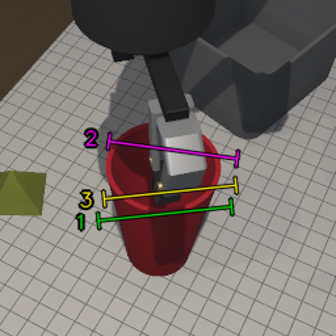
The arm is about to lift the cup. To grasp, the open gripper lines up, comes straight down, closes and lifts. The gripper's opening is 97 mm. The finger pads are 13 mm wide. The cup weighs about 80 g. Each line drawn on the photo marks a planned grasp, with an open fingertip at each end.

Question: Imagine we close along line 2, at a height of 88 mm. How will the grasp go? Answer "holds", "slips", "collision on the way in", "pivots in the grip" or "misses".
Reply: slips
